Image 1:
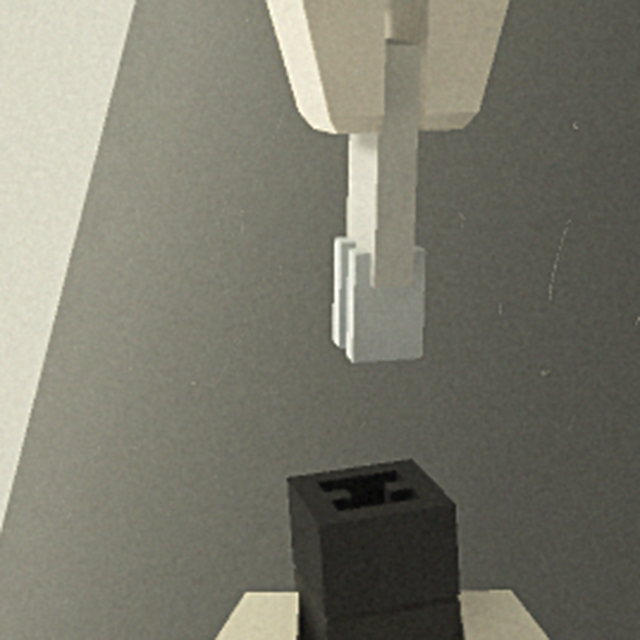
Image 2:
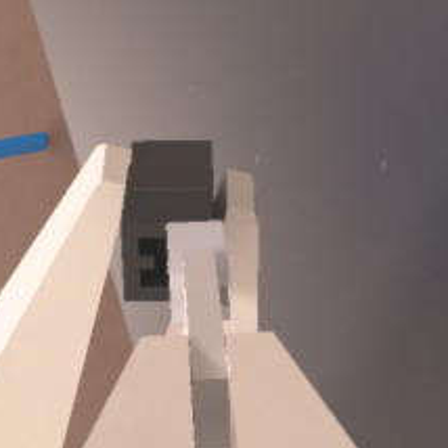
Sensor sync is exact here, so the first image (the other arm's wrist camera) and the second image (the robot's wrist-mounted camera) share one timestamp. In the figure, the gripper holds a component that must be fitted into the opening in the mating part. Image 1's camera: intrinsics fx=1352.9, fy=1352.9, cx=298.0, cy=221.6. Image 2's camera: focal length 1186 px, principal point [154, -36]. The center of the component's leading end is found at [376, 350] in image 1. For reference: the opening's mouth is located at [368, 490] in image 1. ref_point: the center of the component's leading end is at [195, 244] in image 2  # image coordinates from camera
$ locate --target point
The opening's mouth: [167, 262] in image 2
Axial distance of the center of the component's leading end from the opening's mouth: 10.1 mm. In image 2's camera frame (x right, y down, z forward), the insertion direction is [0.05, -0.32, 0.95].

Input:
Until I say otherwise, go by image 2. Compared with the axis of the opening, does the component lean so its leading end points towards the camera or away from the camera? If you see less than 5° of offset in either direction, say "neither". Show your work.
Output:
If it were straight, the component would be seen about 32° from end-on
It's seen about 35° from end-on
Its tail end leans 35 - 32 = 3° away from the camera, so its leading end points towards the camera
Answer: neither
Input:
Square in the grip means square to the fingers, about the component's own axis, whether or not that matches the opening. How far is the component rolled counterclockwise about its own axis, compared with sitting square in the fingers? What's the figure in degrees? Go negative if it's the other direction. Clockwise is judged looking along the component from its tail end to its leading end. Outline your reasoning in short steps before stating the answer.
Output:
Across its leading end, its midline runs from [167, 245] to [222, 242]
Square in the fingers, that would run from [167, 245] to [222, 242]
So it's rolled about 0°
Answer: 0
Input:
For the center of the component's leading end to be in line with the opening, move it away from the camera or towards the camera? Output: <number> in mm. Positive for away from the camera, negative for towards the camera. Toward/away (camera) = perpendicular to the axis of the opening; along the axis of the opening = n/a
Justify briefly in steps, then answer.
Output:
Image 2: leading end at [195, 244], opening at [167, 262]
Image 1: leading end at [376, 350], opening at [368, 490]
Let g be the gap along the axis, d the offset away from image 2's camera, and s the offset to the right in image 2
s ≈ 3.4 mm
In image 2 it looks -2.4 mm out along the axis: 0.54 g + 0.84 d - 0.02 s = -2.4
In image 1 it looks 12.9 mm out along the axis: 0.93 g - 0.35 d + 0.07 s = 12.9
Solving: g = 10.1 mm, d = -9.3 mm
Answer: 9.3
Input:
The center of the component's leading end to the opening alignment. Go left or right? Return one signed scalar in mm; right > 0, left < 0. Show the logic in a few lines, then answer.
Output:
Leading end at [195, 244], opening at [167, 262]
Gap along the axis ≈ 10.1 mm
Pushed straight in, it lands at [196, 202]
Its miss has a component of 26.0 px right
Scale that way ≈ 7.6 px/mm
Offset = 26.0 / 7.6 = 3.4 mm
Answer: -3.4
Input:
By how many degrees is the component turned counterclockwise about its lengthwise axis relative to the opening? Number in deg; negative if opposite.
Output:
0
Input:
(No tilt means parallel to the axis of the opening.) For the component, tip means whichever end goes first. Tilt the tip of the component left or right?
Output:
Right
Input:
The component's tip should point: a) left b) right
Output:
b
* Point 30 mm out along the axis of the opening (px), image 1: [347, 155]
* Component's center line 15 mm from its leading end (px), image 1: [380, 194]
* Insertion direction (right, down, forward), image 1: [0.07, 0.98, 0.17]
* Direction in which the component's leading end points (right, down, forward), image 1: [-0.01, 0.98, 0.20]
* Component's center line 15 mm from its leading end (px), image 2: [203, 323]
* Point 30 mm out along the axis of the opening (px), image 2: [157, 415]
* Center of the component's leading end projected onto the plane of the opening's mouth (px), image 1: [382, 451]
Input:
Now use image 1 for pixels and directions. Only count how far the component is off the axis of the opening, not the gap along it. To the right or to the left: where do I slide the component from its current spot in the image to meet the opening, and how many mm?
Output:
To the left, 1.6 mm
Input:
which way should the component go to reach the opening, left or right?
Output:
left
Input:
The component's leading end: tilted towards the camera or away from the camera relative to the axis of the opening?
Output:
Away
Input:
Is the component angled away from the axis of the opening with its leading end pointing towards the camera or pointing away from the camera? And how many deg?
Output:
2° away
